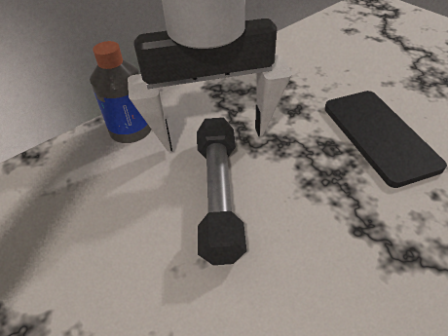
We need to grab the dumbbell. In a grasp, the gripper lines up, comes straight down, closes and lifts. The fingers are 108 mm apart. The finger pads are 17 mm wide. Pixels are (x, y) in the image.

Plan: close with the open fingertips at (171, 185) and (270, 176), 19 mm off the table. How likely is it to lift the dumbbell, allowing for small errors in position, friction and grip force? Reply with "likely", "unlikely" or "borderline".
likely
